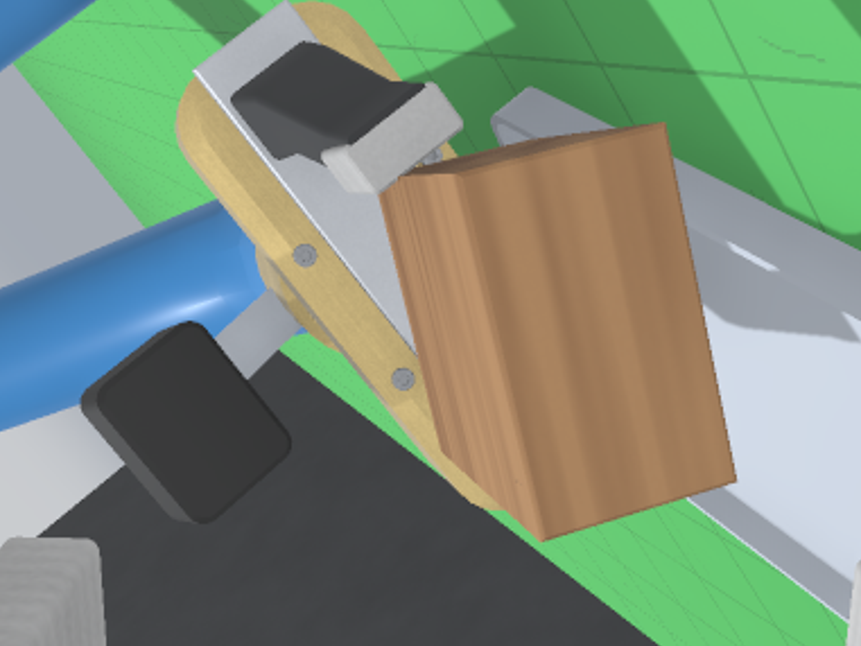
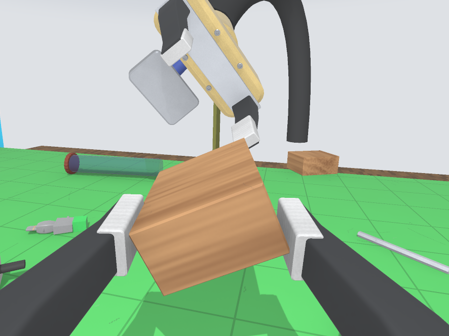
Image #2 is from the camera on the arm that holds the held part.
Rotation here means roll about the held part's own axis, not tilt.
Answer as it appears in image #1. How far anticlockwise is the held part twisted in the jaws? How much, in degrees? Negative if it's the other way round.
-24

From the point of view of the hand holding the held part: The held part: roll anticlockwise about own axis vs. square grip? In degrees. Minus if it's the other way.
24

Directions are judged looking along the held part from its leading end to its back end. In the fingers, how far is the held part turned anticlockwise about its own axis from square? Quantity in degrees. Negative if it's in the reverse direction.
-24
